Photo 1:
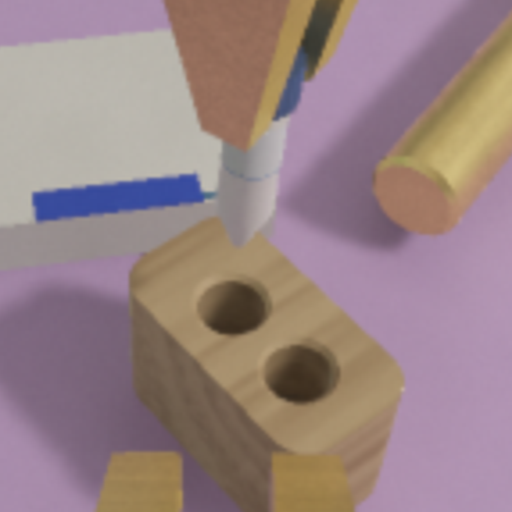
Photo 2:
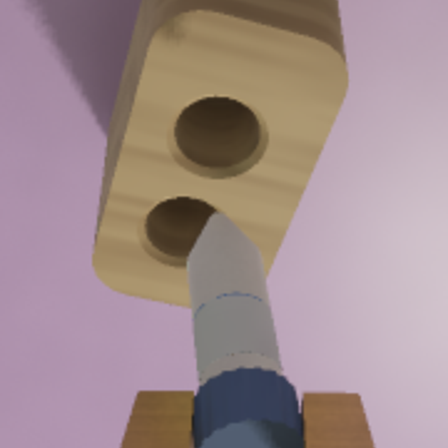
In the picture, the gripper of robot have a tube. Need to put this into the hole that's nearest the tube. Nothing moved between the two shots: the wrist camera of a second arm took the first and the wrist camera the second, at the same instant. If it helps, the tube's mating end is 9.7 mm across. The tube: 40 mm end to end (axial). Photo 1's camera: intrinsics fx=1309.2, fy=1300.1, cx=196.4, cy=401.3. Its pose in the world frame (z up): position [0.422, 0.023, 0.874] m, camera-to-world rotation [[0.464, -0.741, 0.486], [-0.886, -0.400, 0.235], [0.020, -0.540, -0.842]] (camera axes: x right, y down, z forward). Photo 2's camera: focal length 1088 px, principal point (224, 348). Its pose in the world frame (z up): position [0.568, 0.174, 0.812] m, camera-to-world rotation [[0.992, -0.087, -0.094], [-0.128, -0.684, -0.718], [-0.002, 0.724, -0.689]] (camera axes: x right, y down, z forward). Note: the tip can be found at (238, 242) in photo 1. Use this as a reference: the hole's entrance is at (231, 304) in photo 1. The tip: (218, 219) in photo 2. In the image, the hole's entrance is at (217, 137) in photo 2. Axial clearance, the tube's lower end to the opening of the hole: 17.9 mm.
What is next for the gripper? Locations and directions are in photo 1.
Swing the tube's rear end 3 degrees left and 5 degrees toward the camera, pivoting on its tip. Then guide it straight in.
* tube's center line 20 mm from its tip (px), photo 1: (251, 155)
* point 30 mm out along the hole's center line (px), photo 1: (239, 195)
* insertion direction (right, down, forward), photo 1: [-0.02, 0.54, 0.84]
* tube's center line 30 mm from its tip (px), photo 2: (241, 387)
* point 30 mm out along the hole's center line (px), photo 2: (216, 278)
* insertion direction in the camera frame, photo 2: [0.00, -0.72, 0.69]
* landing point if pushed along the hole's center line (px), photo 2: (219, 140)
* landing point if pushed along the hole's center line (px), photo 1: (234, 304)
